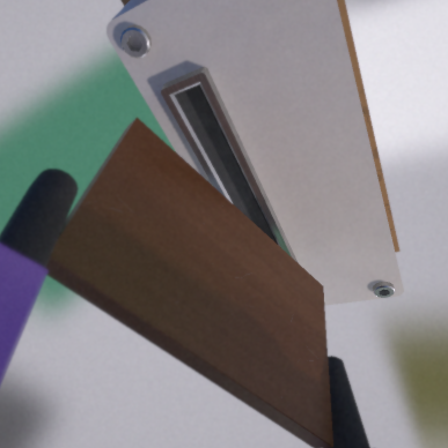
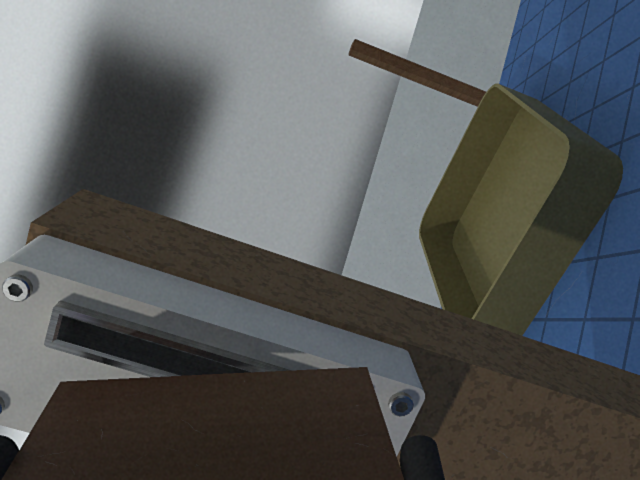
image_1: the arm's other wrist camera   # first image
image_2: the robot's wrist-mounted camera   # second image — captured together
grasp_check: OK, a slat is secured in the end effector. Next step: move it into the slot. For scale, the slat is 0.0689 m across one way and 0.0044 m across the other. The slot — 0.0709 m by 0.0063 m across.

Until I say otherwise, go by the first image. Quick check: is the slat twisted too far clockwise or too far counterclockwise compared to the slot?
counterclockwise
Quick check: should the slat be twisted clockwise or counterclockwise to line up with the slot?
clockwise
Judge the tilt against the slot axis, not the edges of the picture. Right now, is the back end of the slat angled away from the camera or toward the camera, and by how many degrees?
Toward the camera, 3 degrees
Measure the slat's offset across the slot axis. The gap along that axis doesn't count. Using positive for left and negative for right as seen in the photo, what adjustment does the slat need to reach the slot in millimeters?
-2.6 mm
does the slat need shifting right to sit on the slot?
yes
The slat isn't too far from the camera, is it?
No, it isn't.
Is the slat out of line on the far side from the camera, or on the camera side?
On the camera side, 1.5 mm.
